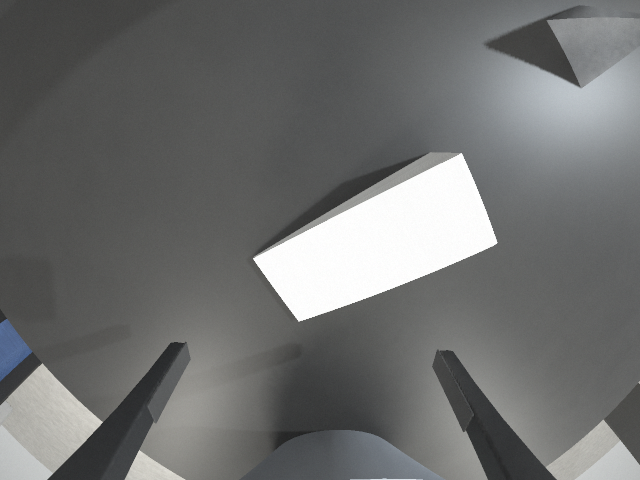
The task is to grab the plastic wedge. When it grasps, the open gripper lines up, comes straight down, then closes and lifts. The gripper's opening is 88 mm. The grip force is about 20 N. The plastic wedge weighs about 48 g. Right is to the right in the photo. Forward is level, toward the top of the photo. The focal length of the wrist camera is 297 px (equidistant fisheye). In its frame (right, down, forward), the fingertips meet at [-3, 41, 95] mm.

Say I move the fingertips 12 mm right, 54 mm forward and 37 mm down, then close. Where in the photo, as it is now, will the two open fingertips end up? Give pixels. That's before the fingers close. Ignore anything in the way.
[232, 182] and [445, 191]

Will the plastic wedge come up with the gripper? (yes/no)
no

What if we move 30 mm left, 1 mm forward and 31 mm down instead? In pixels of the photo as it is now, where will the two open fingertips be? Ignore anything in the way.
[156, 304] and [345, 316]

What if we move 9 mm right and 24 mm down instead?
[229, 318] and [436, 322]
